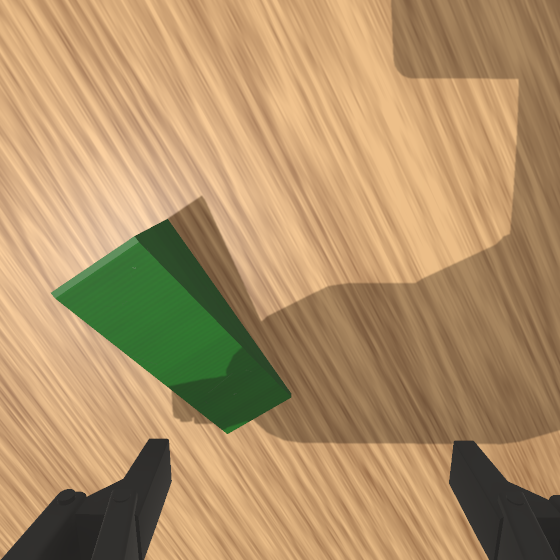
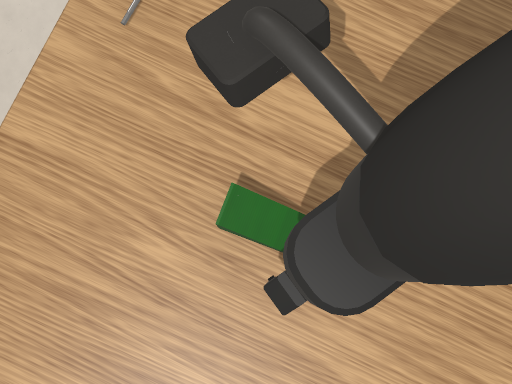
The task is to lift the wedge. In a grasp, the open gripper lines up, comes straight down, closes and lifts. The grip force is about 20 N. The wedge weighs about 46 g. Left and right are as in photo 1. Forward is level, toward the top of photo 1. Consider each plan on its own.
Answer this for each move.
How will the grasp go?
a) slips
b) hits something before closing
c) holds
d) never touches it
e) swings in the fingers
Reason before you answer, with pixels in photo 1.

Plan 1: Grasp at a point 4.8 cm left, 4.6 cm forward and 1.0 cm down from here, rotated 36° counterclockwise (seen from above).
Open fingertips: [64, 397] and [282, 240]
Their height above the table: 1.8 cm
Way in: clear.
The fingers overlap it by 1.2 cm from their tips.
Width at the pads: 3.0 cm
Once gripped, the pads press on it head-on.
Weight: about 46 g
Center of mass: [173, 318], 0.1 cm horizontally from the middle of where it's gripped
The pads can hold that.
Answer: c

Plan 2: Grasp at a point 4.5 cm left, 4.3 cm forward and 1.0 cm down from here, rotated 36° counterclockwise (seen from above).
Open fingertips: [72, 405] and [291, 248]
Their height above the table: 1.9 cm
Way in: clear.
The fingers overlap it by 0.9 cm from their tips.
Width at the pads: 3.0 cm
Once gripped, the pads press on it head-on.
Weight: about 46 g
Center of mass: [173, 318], 0.3 cm horizontally from the middle of where it's gripped
The pads can hold that.
Answer: c

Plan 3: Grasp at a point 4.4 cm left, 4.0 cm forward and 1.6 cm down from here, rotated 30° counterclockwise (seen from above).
Open fingertips: [74, 392] and [303, 268]
Their height above the table: 1.3 cm
Way in: clear.
The fingers overlap it by 1.4 cm from their tips.
Width at the pads: 3.0 cm
Once gripped, the pads press on it head-on.
Weight: about 46 g
Center of mass: [173, 318], 0.6 cm horizontally from the middle of where it's gripped
The pads can hold that.
Answer: c

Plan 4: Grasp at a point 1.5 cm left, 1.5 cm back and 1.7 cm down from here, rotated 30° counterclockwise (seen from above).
Open fingertips: [164, 517] and [379, 413]
Their height above the table: 1.1 cm
Way in: clear.
Between the pads: nothing. They close 2.7 cm to the side of it.
Answer: d

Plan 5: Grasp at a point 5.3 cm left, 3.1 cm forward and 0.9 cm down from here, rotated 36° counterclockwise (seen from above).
Open fingertips: [51, 437] and [267, 288]
Their height above the table: 2.0 cm
Way in: clear.
The fingers overlap it by 0.6 cm from their tips.
Width at the pads: 3.0 cm
Once gripped, the pads press on it about 5° from head-on.
Weight: about 46 g
Center of mass: [173, 318], 0.7 cm horizontally from the middle of where it's gripped
The pads can hold that.
Answer: c

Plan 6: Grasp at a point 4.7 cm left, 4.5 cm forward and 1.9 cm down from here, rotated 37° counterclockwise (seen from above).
Open fingertips: [78, 388] and [283, 237]
Their height above the table: 1.0 cm
Way in: clear.
The fingers overlap it by 2.0 cm from their tips.
Width at the pads: 3.0 cm
Once gripped, the pads press on it head-on.
Weight: about 46 g
Center of mass: [173, 318], 0.0 cm horizontally from the middle of where it's gripped
The pads can hold that.
Answer: c

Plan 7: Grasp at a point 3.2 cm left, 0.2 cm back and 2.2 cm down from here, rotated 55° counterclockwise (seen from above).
Open fingertips: [161, 514] and [296, 335]
Their height above the table: 0.7 cm
Way in: clear.
The fingers overlap it by 0.6 cm from their tips.
They meet a corner or a slope.
That's too steep for friction to hold.
Answer: a

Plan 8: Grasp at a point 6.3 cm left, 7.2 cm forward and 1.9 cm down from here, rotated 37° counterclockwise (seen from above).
Open fingertips: [24, 318] and [233, 153]
Their height above the table: 0.9 cm
Way in: clear.
The fingers overlap it by 2.8 cm from their tips.
Width at the pads: 3.0 cm
Once gripped, the pads press on it head-on.
Weight: about 46 g
Center of mass: [173, 318], 2.8 cm horizontally from the middle of where it's gripped
The pads can hold that.
Answer: c
